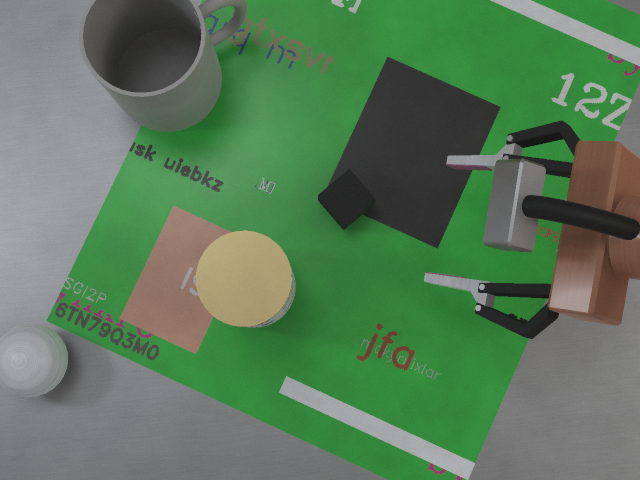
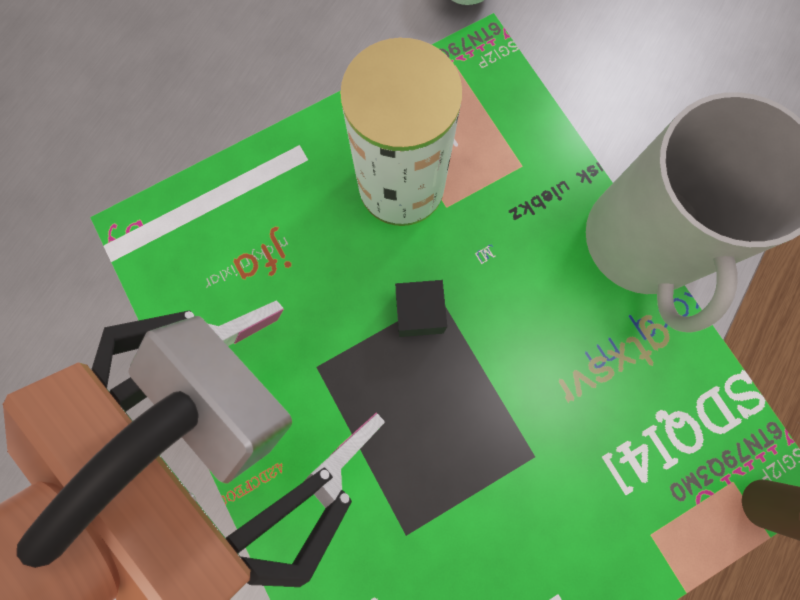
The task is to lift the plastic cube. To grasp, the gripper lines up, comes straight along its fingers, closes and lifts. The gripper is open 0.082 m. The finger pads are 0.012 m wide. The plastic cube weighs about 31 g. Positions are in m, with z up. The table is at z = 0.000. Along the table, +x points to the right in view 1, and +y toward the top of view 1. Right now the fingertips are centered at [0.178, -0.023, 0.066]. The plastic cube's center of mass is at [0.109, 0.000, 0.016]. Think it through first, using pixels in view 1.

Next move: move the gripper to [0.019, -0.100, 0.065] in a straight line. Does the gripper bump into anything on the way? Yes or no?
Path of the gripper's tip: [440, 219] to [227, 323]
Height above the table: 0.066 m to 0.065 m
After 0.142 m, a finger hits the can at [275, 247].
Answer: Yes
